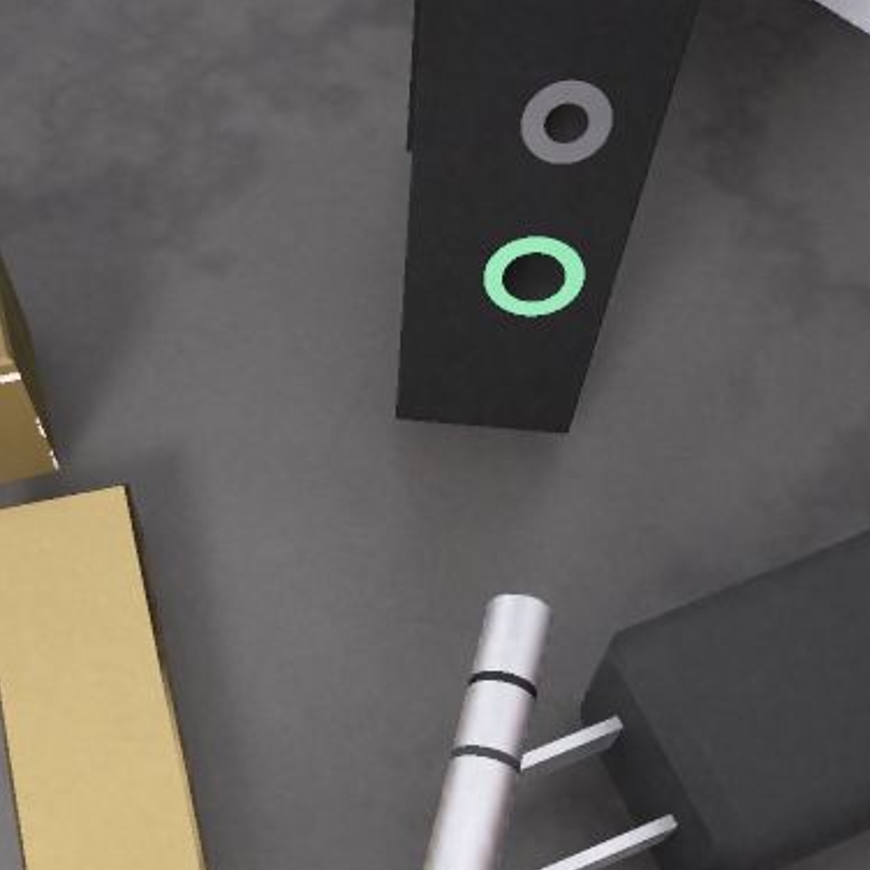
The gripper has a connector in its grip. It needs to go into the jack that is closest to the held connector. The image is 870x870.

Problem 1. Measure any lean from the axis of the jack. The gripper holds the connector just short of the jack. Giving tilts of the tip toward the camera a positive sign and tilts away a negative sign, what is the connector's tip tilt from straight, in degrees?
-2°
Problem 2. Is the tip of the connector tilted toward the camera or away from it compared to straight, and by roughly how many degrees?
Away from the camera, 2°
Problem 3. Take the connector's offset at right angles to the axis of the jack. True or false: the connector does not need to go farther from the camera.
False
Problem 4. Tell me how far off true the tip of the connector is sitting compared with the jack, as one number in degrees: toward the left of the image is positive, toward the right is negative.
-8°
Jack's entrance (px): (533, 277)
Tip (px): (522, 604)
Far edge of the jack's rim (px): (532, 302)
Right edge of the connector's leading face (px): (545, 607)
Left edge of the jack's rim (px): (501, 278)
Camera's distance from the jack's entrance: 13.6 cm
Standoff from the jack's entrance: 44 mm
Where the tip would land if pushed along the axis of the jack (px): (545, 236)
